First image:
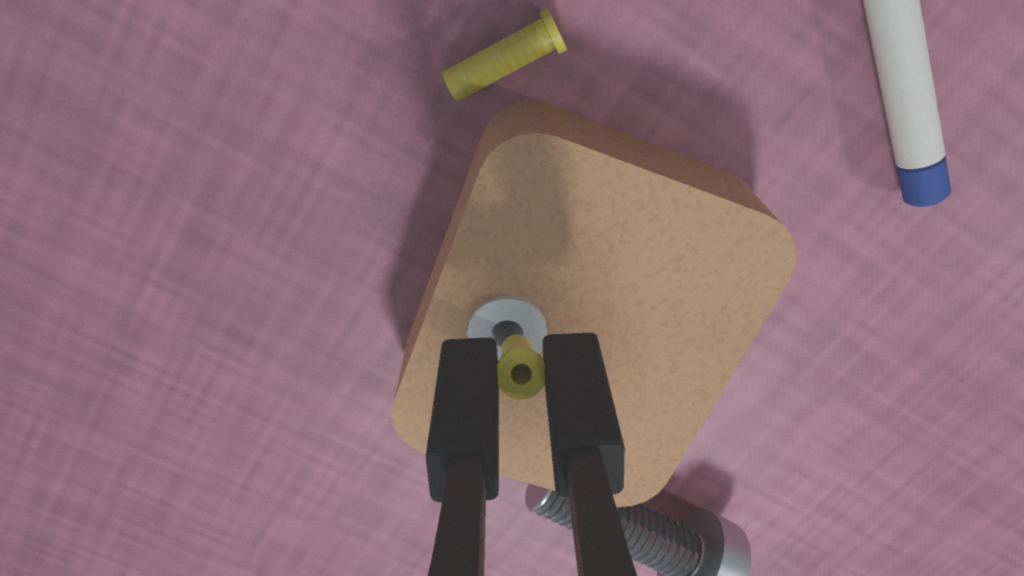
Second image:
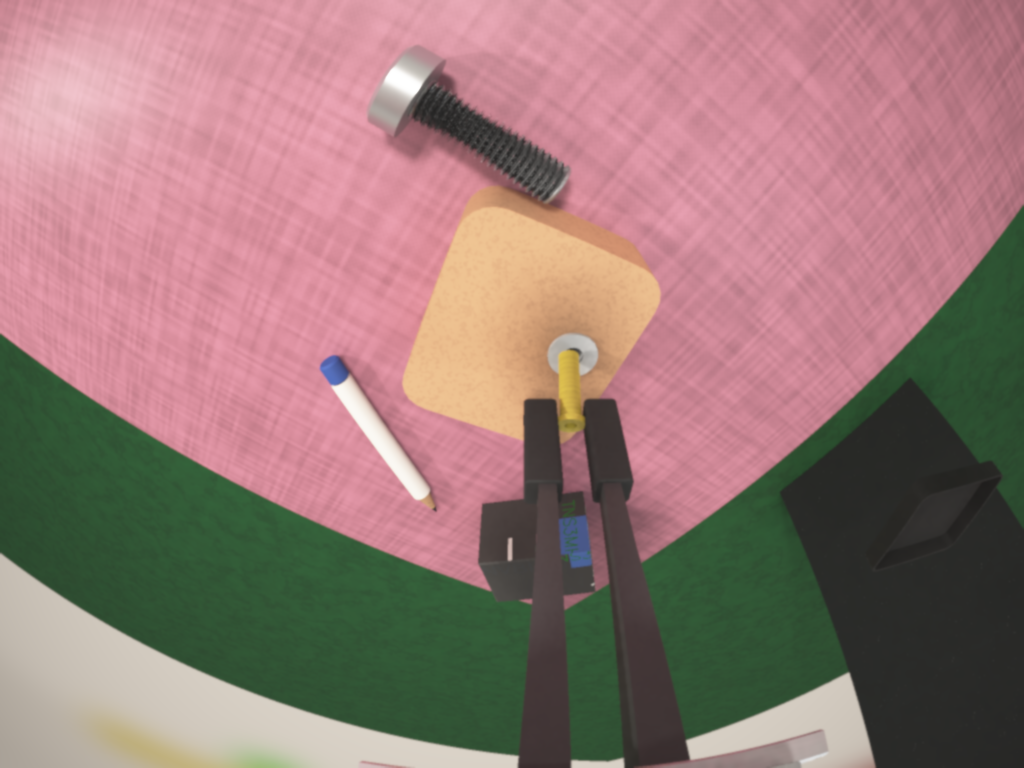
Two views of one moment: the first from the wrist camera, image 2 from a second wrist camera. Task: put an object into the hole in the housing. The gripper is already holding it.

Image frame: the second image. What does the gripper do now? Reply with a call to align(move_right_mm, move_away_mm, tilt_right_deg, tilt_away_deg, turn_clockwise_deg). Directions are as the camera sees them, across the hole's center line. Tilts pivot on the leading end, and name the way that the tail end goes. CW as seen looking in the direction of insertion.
align(1.6, 2.7, 6, -21, 0)
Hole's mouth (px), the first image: (507, 334)
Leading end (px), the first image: (517, 350)
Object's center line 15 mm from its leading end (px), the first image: (519, 362)
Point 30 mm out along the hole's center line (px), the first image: (508, 412)
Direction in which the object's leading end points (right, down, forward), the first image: [-0.02, -0.08, 1.00]
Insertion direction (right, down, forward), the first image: [-0.01, -0.45, 0.89]
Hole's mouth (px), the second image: (573, 356)
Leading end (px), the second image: (568, 356)
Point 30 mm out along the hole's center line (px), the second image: (581, 409)
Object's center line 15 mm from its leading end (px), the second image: (569, 392)
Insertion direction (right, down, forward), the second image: [0.02, -0.60, 0.80]
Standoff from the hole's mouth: 0.0033 m
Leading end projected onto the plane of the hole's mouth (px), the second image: (567, 351)
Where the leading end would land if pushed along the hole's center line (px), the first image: (516, 342)
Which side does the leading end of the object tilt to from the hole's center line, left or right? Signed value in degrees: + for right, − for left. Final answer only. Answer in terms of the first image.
-1
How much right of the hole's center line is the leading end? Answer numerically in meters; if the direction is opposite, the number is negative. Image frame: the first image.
0.0021
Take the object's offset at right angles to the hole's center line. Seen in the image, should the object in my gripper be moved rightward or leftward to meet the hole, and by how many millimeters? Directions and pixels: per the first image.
Leftward, 2.1 mm
